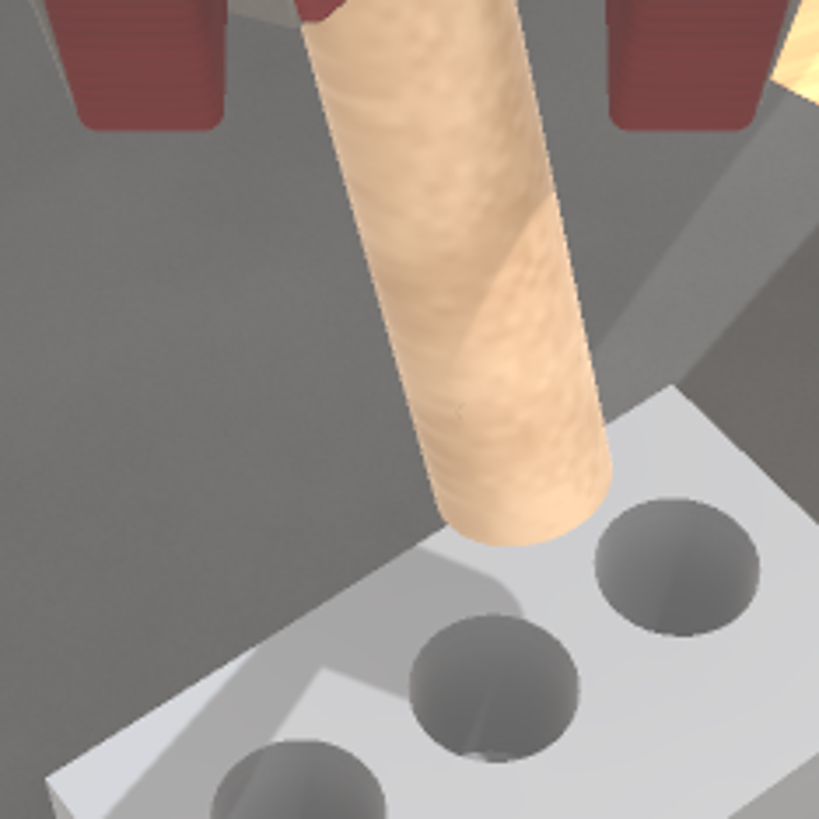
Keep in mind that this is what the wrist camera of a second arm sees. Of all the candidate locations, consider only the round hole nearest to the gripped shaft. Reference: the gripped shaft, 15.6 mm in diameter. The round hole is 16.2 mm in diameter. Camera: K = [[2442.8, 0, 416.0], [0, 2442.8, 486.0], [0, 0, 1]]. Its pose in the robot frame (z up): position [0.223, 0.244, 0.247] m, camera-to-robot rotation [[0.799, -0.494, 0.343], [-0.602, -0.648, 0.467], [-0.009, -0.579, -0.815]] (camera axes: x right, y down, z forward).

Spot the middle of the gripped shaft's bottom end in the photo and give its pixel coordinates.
[523, 479]
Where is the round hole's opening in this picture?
[494, 687]
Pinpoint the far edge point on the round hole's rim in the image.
[497, 615]
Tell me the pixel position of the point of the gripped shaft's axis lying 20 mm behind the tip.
[481, 309]
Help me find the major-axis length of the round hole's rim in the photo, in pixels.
171
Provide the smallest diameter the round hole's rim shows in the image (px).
147
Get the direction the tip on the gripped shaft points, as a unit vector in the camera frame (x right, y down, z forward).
[0.20, 0.69, 0.70]
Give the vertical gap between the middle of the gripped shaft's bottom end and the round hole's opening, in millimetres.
27.6
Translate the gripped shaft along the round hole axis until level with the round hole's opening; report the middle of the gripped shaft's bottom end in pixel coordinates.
[515, 648]
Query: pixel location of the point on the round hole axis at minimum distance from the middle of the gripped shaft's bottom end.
[499, 521]
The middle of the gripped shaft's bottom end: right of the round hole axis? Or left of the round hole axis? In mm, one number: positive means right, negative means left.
1.9
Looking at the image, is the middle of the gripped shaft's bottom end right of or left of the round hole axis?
Right
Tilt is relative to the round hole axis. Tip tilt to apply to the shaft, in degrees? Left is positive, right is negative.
+11.5°
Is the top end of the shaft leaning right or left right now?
Left
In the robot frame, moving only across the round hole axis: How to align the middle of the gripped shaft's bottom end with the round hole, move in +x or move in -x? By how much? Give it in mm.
4.3 mm -x
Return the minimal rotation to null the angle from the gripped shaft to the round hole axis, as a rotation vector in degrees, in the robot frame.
[14, 4, 0]
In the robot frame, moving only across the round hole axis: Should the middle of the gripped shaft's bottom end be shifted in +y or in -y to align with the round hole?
-y
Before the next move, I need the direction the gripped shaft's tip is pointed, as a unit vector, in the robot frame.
[0.06, -0.24, -0.97]
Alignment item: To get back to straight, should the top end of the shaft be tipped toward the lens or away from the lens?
The top end should be tipped 8.4° toward the lens.
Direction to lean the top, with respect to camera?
Toward the camera.
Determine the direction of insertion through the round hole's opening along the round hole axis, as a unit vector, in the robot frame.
[0.00, 0.00, -1.00]
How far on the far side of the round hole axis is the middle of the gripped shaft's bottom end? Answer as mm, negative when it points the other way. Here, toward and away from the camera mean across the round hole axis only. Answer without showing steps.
4.4
